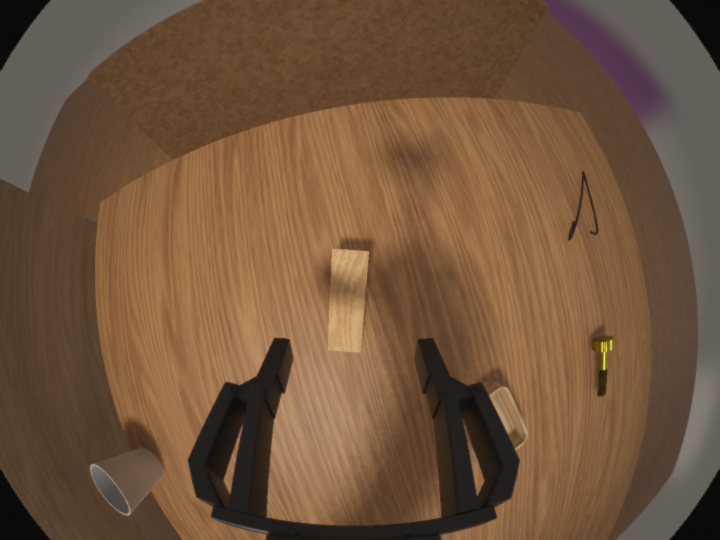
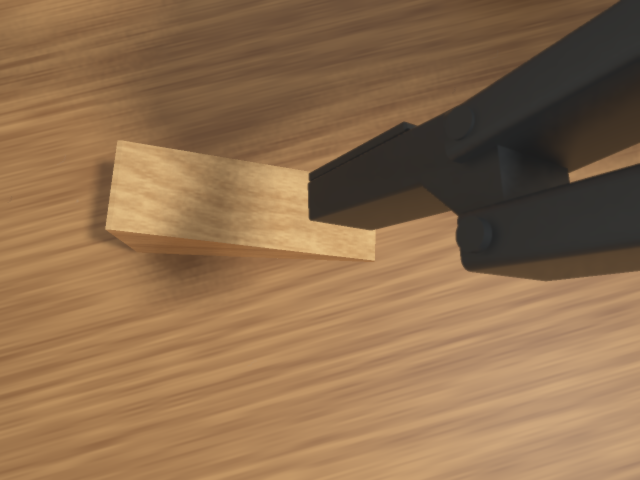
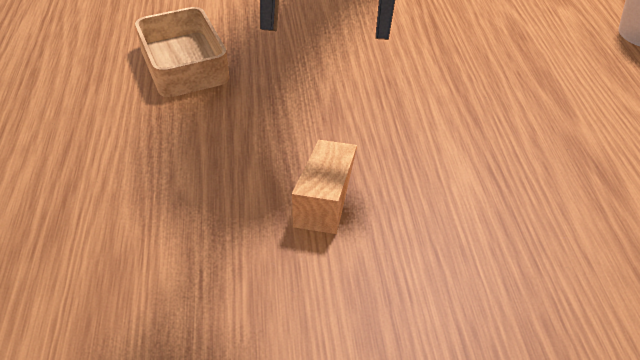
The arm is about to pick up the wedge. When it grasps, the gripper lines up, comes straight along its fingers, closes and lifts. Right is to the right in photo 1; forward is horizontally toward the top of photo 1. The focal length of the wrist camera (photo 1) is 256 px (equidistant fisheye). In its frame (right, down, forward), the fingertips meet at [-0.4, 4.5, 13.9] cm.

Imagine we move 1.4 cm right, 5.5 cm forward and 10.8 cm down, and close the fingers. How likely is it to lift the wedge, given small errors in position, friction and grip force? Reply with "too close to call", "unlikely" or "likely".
too close to call

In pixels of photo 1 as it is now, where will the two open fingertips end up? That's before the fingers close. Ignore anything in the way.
[332, 277] and [403, 277]

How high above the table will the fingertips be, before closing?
1.4 cm

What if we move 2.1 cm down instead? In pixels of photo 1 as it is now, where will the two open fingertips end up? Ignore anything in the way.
[299, 344] and [408, 344]

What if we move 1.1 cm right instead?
[309, 349] and [433, 348]

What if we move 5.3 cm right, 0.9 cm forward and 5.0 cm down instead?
[376, 327] and [463, 324]

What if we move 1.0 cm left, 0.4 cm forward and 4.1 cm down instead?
[291, 334] and [388, 335]

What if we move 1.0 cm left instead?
[276, 347] and [399, 349]

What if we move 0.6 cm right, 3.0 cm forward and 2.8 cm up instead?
[289, 294] and [440, 294]

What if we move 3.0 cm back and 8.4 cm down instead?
[314, 367] and [393, 367]

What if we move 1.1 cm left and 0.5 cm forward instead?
[274, 338] and [397, 340]
